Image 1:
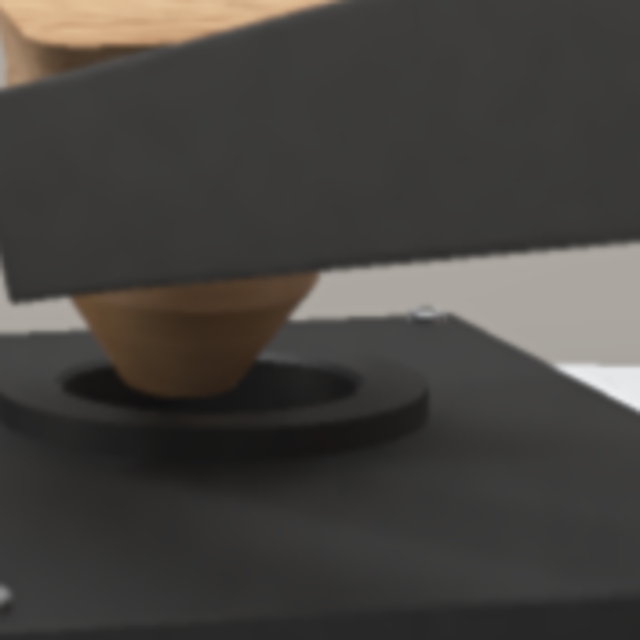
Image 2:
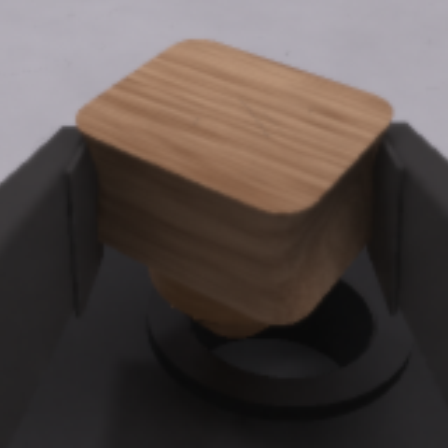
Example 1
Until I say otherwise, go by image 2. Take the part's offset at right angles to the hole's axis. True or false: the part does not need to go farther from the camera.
False
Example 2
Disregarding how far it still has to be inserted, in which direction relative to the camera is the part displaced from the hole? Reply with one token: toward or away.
toward
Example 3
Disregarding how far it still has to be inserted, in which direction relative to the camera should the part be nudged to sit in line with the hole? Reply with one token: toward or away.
away
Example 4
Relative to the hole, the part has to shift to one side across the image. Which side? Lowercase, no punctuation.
right
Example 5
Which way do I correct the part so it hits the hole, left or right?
right
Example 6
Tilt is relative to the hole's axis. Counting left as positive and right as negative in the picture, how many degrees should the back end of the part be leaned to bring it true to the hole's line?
-4°
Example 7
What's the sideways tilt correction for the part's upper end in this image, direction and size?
Right, 4°
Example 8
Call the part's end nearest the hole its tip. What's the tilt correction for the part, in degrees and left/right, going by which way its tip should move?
4° left
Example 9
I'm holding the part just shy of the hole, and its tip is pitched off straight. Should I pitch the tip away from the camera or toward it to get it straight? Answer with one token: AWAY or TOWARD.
TOWARD
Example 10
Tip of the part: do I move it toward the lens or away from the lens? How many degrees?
Toward the lens, 8°
